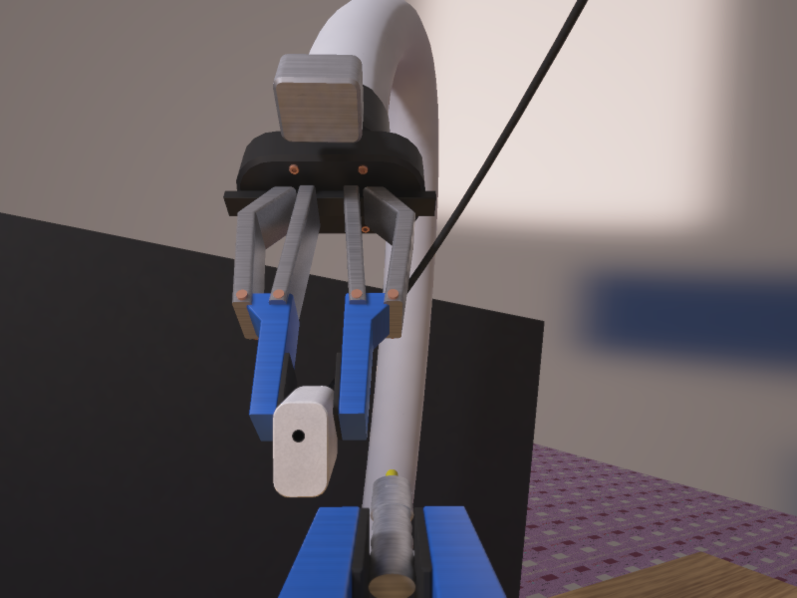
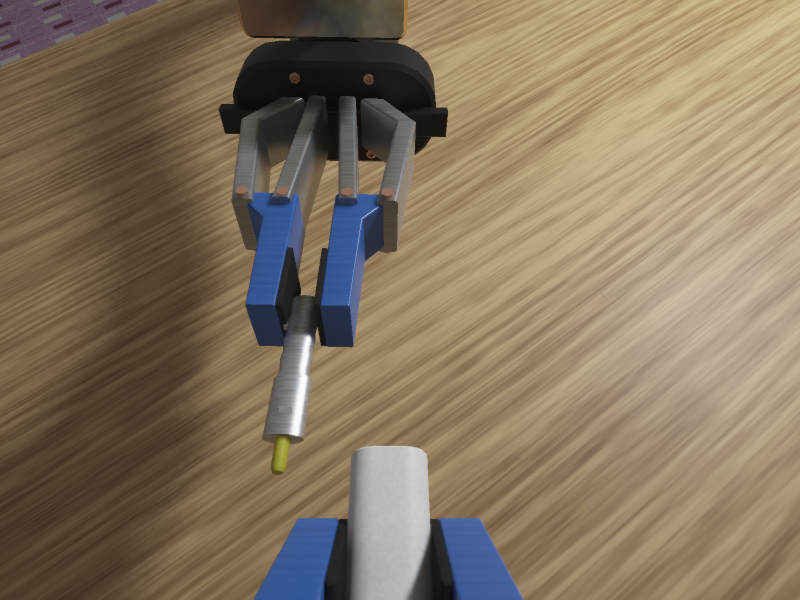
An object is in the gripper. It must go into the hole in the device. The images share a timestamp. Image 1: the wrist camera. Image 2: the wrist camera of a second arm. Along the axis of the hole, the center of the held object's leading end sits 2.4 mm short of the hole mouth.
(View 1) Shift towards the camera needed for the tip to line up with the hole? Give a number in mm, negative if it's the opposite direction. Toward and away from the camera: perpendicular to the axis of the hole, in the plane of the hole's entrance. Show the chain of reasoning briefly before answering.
View 1: tip at (391, 474), hole at (298, 436)
View 2: tip at (277, 472), hole at (391, 464)
Let g be the gap along the axis, d the offset away from view 1's camera, and s the offset to the right in view 1
s ≈ 32.2 mm
In view 1 it looks -5.5 mm out along the axis: 0.3 g + 0.91 d - 0.3 s = -5.5
In view 2 it looks -2.1 mm out along the axis: 0.93 g - 0.36 d - 0.09 s = -2.1
Solving: g = 2.3 mm, d = 3.8 mm
So: 3.8
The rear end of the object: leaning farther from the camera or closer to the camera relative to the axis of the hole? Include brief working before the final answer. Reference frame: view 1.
Tip at (391, 474)
50 mm back along its center line: (392, 558)
If it were straight, that would be at (395, 550)
The difference has a component of 8.7 px farther from the camera
At about 4.54 px/mm, that's 8.7 / 4.54 = 1.9 mm
Its rear end leans asin(1.9 / 50) = 2° that way, so its tip points closer to the camera
So: Farther
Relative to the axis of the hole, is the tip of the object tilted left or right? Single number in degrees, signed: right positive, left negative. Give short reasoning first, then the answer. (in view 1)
Tip at (391, 474)
50 mm back along its center line: (392, 558)
If it were straight, that would be at (395, 550)
The difference has a component of 1.5 px left
At about 4.51 px/mm, that's 1.5 / 4.51 = 0.3 mm
Its rear end leans asin(0.3 / 50) = 0° that way
So: 0
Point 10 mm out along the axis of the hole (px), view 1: (292, 444)
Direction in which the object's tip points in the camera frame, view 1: [-0.01, -0.03, 1.00]
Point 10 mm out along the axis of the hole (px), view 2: (391, 426)
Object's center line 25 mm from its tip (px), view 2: (291, 390)
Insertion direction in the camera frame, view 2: [0.01, 0.77, -0.63]
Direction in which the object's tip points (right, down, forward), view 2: [-0.01, 0.75, -0.66]
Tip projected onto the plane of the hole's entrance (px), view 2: (276, 481)
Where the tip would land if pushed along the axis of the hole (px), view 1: (391, 471)
